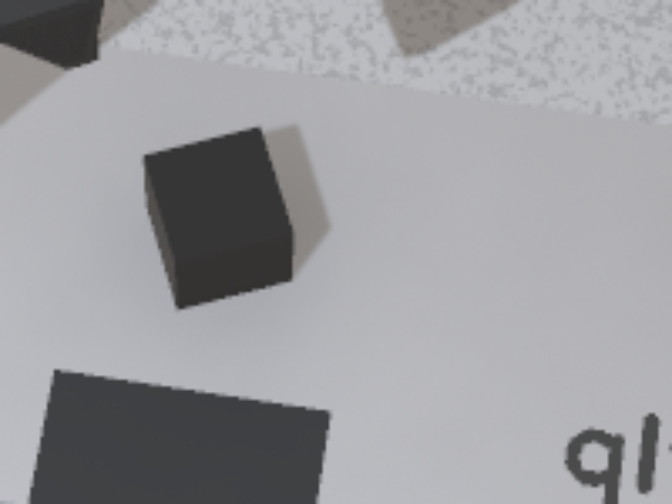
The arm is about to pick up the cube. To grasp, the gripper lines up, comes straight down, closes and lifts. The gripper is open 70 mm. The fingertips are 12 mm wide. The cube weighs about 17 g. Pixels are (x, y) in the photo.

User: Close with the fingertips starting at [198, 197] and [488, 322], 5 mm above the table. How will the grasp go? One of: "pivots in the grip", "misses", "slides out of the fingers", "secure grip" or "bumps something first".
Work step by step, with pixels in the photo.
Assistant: Way in: a finger hits the cube at [200, 141].
Answer: bumps something first
